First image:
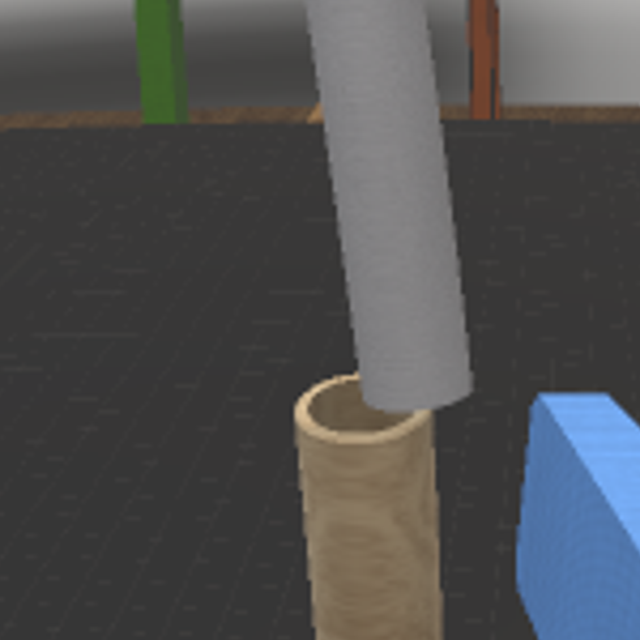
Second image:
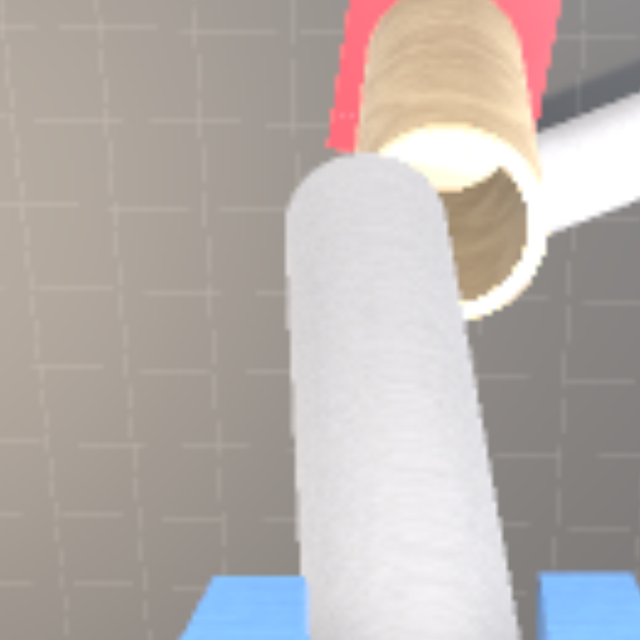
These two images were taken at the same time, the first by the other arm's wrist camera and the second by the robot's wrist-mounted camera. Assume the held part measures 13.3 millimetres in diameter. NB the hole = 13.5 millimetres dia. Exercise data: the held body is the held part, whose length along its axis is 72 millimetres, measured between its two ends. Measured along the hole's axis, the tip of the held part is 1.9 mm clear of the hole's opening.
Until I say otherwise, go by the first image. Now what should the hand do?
Tilt the held part's tail end 3 degrees right and 10 degrees toward the camera, pivoting on its tip. Shift the held part 6.7 mm left and 1.1 mm away from the camera. Then slide it straight in.
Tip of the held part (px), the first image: (417, 392)
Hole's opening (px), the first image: (362, 405)
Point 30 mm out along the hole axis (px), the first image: (343, 175)
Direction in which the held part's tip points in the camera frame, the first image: [0.17, 0.92, 0.34]
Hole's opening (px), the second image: (447, 226)
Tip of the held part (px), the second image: (365, 228)
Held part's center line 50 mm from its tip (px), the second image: (404, 580)
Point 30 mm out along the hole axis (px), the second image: (450, 347)
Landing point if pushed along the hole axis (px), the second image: (366, 221)
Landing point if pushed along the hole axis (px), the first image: (418, 406)
